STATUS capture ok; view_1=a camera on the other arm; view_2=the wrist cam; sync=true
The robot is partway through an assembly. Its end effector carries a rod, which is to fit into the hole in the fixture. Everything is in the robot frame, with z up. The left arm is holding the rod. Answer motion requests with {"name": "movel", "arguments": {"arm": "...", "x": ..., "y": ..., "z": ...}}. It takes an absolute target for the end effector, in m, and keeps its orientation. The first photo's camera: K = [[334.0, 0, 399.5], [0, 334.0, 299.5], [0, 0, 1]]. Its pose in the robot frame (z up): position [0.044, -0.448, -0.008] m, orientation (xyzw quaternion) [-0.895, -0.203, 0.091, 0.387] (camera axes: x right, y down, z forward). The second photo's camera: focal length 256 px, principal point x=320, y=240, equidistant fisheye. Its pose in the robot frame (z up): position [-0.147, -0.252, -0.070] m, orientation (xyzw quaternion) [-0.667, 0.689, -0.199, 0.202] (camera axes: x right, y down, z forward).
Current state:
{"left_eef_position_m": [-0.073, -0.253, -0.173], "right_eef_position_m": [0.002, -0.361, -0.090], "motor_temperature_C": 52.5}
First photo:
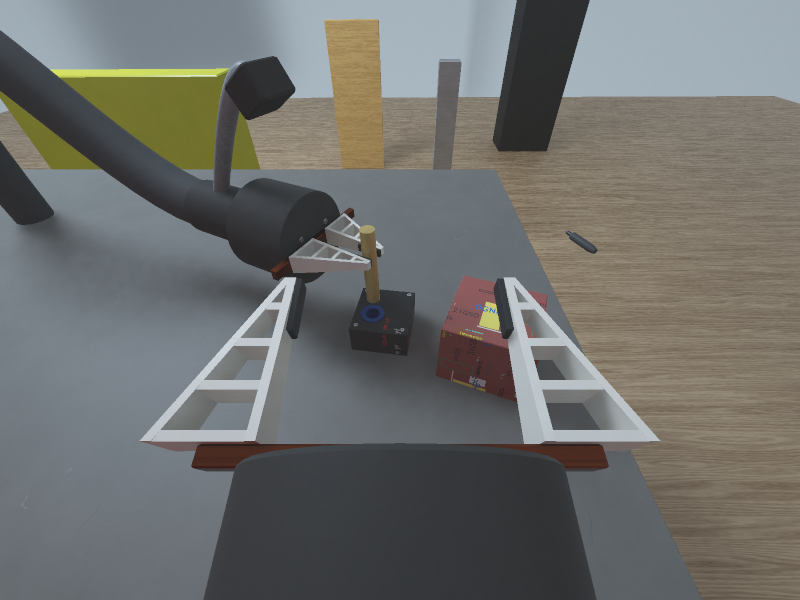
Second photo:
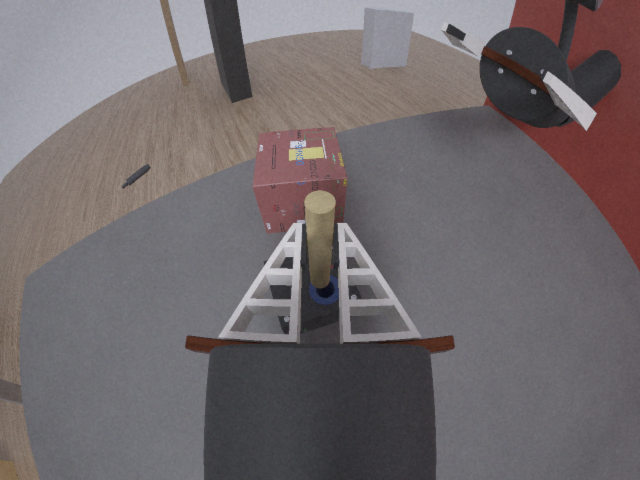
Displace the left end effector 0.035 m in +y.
{"name": "movel", "arguments": {"arm": "left", "x": -0.073, "y": -0.218, "z": -0.173}}
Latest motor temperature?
52.5 C
